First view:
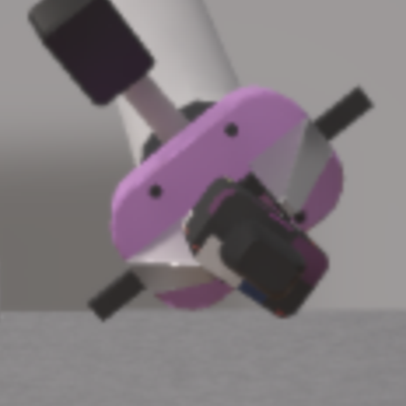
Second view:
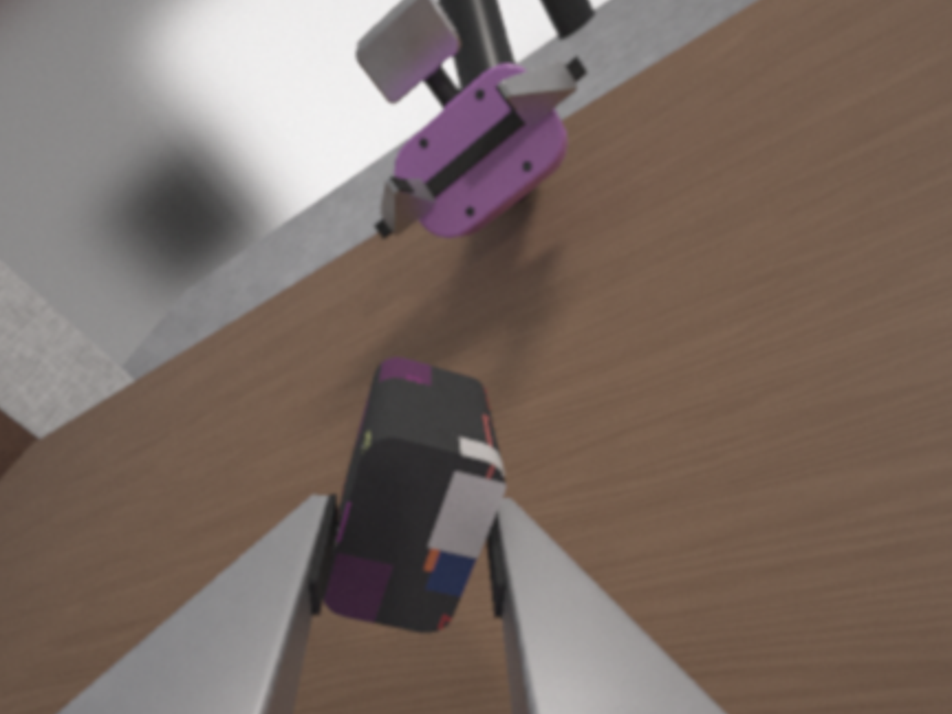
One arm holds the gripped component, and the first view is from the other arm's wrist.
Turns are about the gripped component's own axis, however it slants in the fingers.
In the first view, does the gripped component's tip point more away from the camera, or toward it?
Toward
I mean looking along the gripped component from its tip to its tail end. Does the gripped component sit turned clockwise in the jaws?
No
